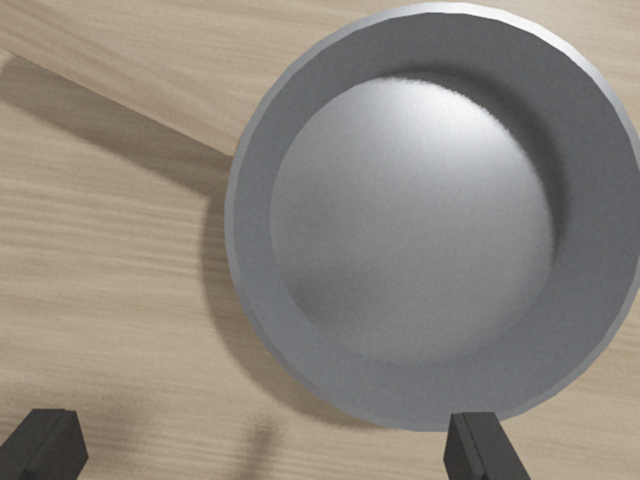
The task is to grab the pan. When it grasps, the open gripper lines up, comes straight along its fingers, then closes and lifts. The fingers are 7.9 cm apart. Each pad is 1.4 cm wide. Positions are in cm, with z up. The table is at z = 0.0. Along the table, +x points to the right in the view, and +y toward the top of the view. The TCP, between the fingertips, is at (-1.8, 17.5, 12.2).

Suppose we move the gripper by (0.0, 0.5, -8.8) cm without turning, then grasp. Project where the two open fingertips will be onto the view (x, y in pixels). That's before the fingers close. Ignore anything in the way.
(194, 313) and (383, 315)

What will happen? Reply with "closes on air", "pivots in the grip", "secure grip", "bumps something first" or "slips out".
pivots in the grip
